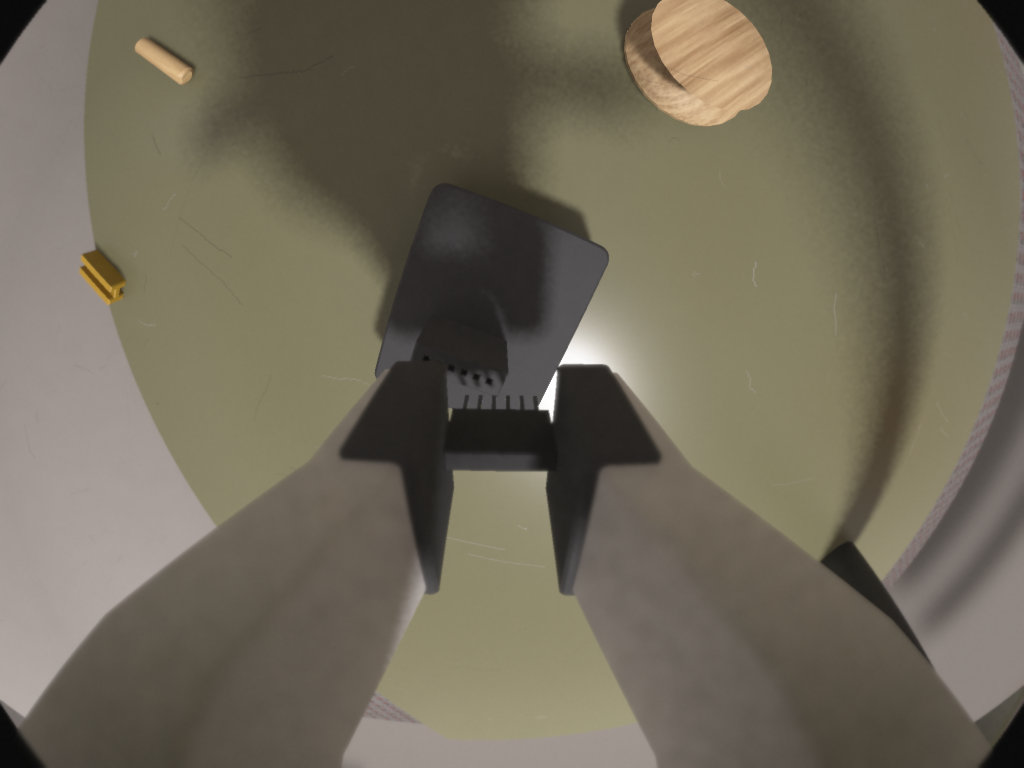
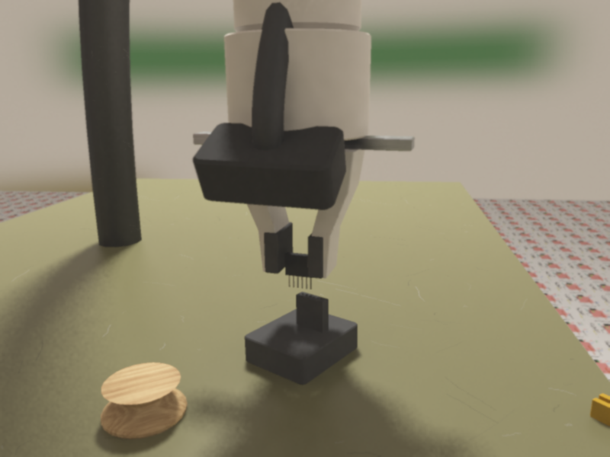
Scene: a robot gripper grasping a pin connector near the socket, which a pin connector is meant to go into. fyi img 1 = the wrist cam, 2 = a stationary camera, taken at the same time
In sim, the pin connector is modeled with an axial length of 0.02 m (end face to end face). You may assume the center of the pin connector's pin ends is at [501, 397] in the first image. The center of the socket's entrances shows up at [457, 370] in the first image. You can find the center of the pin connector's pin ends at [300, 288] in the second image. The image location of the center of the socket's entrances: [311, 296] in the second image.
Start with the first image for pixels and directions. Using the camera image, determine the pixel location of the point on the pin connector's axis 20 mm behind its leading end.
[500, 462]
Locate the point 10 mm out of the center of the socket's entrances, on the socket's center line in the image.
[451, 395]
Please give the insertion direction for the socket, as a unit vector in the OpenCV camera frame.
[-0.03, -0.45, 0.89]
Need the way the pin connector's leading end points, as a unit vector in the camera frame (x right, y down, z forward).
[-0.02, -0.44, 0.90]
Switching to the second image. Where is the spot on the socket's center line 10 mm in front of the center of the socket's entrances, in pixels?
[311, 279]
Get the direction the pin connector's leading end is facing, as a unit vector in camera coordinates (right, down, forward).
[0.01, 0.96, 0.27]
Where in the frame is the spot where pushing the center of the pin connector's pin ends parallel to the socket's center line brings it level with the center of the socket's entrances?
[300, 292]
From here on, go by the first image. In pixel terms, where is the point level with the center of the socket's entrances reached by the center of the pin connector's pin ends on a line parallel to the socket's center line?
[500, 391]
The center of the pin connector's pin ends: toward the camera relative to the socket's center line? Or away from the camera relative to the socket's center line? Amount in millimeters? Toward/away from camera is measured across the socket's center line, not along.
Away, 3 mm
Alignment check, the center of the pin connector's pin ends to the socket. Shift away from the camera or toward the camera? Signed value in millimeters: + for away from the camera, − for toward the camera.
-3
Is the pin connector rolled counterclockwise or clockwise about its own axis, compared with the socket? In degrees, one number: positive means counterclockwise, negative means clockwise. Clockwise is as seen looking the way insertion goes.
21
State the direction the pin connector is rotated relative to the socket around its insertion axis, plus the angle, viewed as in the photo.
counterclockwise, 21°
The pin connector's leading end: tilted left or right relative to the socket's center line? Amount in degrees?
Right, 1 deg
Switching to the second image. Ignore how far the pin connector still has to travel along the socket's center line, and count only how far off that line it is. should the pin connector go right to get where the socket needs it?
yes
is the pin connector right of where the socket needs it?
no
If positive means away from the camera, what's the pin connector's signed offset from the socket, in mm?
+7 mm
